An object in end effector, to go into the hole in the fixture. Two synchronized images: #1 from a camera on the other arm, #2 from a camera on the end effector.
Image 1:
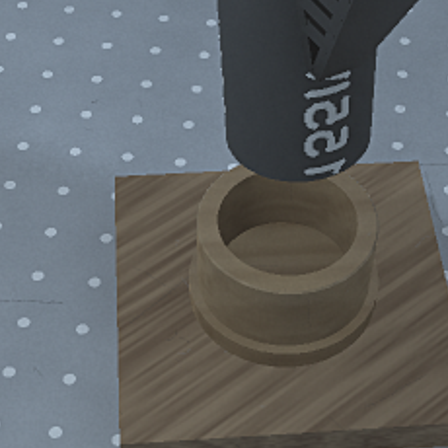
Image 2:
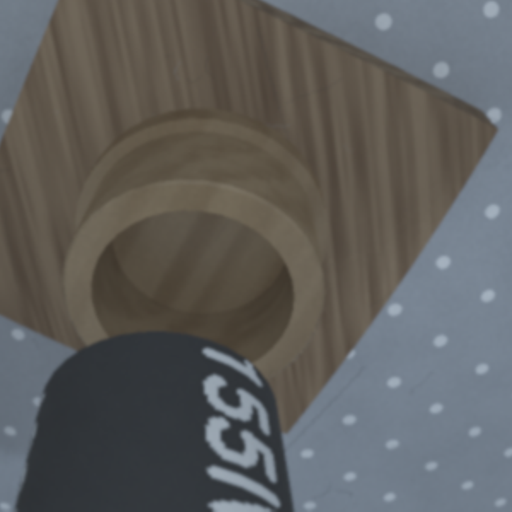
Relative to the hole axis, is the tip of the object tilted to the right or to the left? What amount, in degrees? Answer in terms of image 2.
left, 5°
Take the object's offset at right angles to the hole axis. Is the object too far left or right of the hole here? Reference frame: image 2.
left
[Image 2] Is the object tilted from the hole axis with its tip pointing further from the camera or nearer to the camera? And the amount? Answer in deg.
further, 1°
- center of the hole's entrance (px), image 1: (287, 220)
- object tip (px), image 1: (298, 134)
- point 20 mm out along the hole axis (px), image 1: (292, 148)
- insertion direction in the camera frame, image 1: [-0.01, 0.55, 0.83]
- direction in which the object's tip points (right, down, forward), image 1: [0.04, 0.61, 0.79]
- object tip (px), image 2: (158, 421)
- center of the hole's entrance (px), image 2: (191, 300)
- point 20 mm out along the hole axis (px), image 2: (177, 394)
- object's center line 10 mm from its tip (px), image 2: (155, 487)
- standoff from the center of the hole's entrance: 24.9 mm
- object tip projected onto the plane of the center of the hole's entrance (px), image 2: (180, 298)
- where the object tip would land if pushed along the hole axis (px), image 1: (291, 225)
